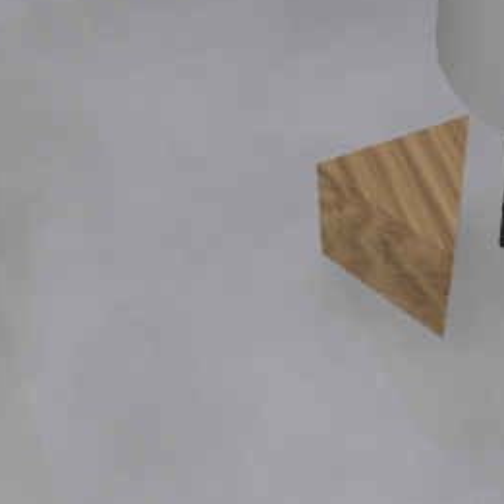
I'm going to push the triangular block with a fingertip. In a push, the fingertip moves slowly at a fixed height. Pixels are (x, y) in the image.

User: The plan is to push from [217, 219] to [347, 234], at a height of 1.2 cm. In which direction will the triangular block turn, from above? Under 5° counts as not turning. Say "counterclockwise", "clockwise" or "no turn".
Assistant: no turn

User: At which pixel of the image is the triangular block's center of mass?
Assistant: [409, 223]

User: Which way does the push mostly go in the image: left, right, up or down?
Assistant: right
